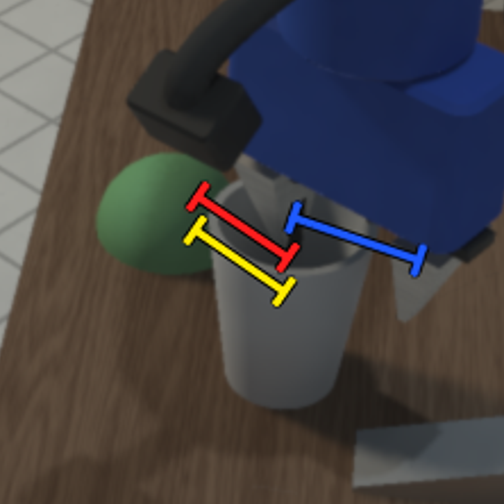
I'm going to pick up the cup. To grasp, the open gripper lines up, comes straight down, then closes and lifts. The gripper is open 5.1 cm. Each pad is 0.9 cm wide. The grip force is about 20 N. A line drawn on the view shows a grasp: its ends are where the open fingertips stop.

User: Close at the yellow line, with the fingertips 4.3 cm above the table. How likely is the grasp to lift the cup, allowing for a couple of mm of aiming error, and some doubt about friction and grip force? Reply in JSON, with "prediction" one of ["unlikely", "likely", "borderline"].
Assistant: {"prediction": "likely"}
